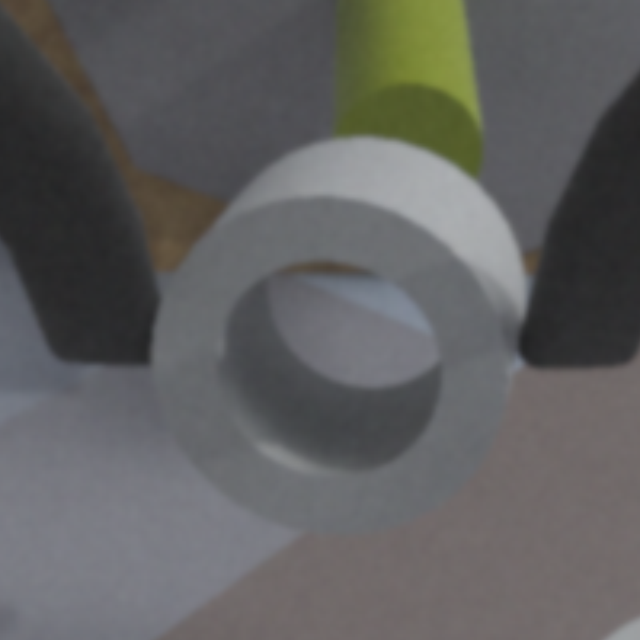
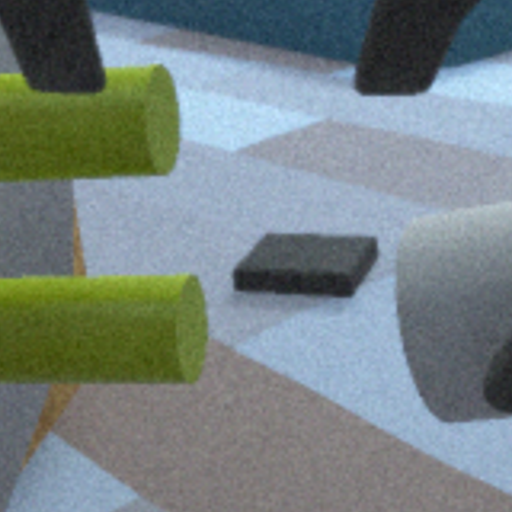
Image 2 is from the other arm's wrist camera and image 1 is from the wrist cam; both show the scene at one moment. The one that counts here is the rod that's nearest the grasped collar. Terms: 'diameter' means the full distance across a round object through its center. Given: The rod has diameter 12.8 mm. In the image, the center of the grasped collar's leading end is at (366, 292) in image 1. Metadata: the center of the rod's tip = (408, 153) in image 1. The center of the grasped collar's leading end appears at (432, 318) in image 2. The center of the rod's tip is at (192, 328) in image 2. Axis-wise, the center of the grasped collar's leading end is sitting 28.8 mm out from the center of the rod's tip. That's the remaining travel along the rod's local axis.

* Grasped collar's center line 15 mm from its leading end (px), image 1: (330, 365)
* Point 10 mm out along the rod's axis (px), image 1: (411, 206)
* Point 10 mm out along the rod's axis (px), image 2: (274, 327)
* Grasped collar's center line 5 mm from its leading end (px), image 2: (476, 312)
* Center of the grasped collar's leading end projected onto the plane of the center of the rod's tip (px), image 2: (181, 321)
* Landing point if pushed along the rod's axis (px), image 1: (364, 122)
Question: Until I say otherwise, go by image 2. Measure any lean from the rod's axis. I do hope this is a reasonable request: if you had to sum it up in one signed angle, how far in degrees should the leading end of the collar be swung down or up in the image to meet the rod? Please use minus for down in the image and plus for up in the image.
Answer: +6°
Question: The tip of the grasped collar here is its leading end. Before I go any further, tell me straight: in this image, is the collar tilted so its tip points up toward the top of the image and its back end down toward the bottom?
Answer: No
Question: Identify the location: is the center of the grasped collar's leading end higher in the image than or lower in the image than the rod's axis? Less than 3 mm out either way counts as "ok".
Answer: ok
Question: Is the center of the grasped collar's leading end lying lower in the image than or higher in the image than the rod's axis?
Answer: Higher
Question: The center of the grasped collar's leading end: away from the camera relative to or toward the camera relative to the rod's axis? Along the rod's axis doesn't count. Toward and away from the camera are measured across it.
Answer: Toward
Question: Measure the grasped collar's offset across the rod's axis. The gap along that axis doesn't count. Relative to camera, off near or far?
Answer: Near
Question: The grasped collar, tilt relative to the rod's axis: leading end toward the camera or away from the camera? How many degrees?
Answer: Away, 14 degrees
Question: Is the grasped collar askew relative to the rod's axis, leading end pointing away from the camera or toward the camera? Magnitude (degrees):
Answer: Away, 14 degrees
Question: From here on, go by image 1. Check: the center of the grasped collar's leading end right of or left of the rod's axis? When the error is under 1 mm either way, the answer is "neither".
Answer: Left
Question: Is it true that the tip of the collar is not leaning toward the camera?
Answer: Yes
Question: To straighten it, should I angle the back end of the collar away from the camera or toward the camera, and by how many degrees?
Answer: Away from the camera, 12 degrees
